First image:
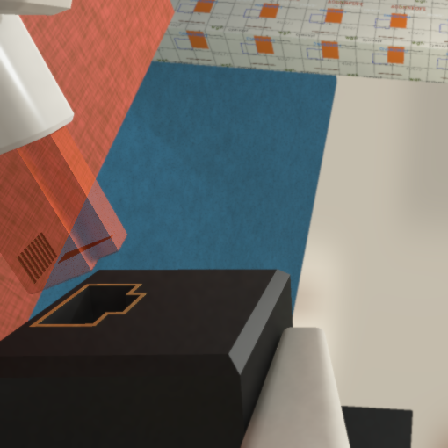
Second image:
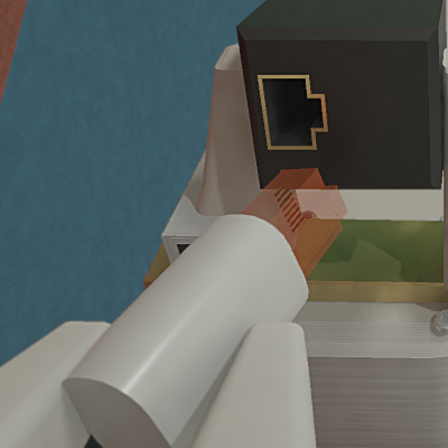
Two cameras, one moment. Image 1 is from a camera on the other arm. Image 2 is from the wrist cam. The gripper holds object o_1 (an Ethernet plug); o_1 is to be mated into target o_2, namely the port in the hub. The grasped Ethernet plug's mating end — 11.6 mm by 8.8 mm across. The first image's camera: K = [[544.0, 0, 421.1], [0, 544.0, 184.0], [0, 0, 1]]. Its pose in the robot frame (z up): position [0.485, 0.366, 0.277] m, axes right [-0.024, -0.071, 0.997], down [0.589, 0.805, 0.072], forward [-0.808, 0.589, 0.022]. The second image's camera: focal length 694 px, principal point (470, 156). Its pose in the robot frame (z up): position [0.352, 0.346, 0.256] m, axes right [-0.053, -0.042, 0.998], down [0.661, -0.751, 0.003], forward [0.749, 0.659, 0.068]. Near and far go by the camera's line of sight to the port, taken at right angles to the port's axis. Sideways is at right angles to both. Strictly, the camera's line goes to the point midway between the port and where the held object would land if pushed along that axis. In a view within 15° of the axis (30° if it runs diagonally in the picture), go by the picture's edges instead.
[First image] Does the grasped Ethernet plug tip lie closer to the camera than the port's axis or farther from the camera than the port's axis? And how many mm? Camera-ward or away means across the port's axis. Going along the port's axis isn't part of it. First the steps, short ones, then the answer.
The first image: tip at (77, 261), port at (90, 303)
The second image: tip at (313, 198), port at (287, 113)
Let g be the gap along the axis, d the offset away from the first image's camera, and s the offset to the right in the first image
s ≈ -0.8 mm
In the first image it looks 5.1 mm out along the axis: 0.92 g + 0.38 d = 5.1
In the second image it looks 10.3 mm across the axis (right is positive): -0.92 d + 0.4 s = 10.3
Solving: g = 10.3 mm, d = -11.5 mm
Answer: closer, 11.5 mm
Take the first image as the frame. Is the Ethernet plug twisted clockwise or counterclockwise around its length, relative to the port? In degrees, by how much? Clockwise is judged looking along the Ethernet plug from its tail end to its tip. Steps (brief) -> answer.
Across its tip, its midline runs from (38, 276) to (114, 247)
Matched to the port, that would run from (43, 272) to (111, 251)
So it's rolled about 14° counterclockwise
Answer: counterclockwise, 14 deg
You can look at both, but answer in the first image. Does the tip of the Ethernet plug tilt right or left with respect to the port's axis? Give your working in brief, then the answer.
Tip at (77, 261)
10 mm back along its center line: (30, 187)
If it were straight, that would be at (65, 179)
The difference has a component of 35.6 px left
At about 10.72 px/mm, that's 35.6 / 10.72 = 3.3 mm
Its tail end leans asin(3.3 / 10) = 19° that way, so its tip points right
Answer: right
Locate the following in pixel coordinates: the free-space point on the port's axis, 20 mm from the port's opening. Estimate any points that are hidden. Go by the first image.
(70, 164)
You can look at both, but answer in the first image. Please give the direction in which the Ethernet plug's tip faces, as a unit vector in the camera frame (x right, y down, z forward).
[0.29, 0.88, 0.37]
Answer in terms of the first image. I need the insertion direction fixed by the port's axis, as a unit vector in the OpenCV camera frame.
[-0.01, 0.97, 0.24]
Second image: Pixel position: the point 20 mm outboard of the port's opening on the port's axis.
(253, 167)
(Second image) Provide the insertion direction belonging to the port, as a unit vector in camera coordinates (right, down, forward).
[0.00, -0.44, 0.90]
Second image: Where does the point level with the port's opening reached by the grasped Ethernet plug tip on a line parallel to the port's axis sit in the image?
(326, 168)
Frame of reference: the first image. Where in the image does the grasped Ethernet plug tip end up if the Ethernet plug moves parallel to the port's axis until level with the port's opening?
(88, 340)
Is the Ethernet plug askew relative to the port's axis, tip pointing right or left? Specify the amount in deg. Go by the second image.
right, 11 deg
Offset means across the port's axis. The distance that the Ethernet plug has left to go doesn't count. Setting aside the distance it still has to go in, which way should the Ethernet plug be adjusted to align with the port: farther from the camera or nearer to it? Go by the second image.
Nearer
